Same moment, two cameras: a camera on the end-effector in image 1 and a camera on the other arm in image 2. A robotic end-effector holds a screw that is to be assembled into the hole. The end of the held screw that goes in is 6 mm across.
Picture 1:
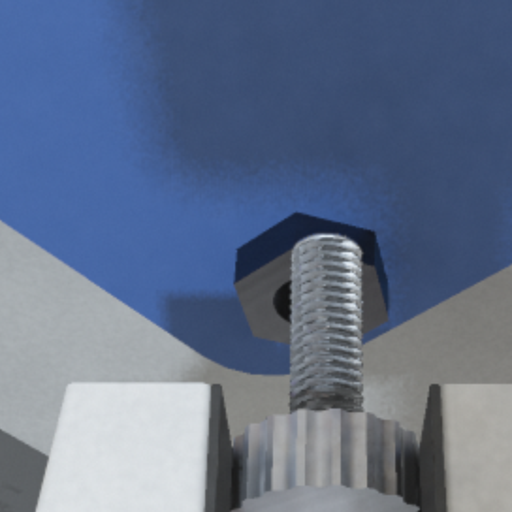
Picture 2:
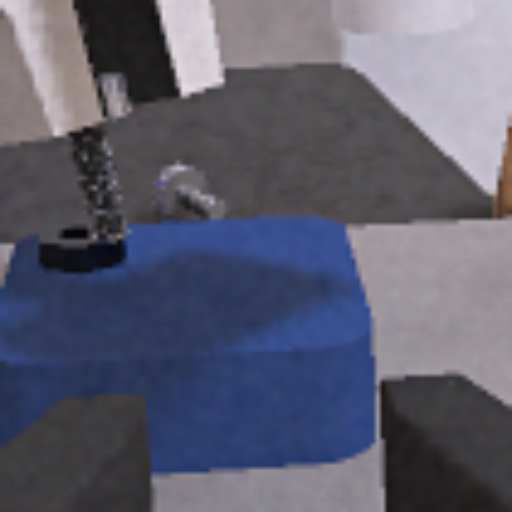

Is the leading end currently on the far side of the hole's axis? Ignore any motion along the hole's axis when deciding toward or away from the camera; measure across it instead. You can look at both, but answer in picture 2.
no
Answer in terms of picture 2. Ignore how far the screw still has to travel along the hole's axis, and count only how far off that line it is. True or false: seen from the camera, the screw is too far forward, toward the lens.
True
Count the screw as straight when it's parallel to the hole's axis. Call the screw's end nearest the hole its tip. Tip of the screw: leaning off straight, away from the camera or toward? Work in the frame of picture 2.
Toward
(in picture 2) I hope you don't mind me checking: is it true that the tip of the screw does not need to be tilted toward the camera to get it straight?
Yes
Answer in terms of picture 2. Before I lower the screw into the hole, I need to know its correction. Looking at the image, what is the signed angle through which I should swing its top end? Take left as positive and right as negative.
-8.4°
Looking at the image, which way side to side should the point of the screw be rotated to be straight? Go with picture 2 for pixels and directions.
Left
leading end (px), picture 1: (326, 250)
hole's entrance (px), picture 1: (312, 302)
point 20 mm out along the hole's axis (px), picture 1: (305, 498)
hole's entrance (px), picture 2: (81, 232)
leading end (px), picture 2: (111, 238)
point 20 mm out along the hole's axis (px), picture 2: (70, 103)
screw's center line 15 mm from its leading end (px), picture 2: (87, 140)
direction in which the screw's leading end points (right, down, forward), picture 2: [0.19, 0.95, 0.26]
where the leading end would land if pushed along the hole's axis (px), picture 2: (111, 242)
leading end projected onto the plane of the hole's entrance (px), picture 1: (326, 244)
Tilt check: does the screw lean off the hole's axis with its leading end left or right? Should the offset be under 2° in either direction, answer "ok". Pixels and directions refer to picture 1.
ok
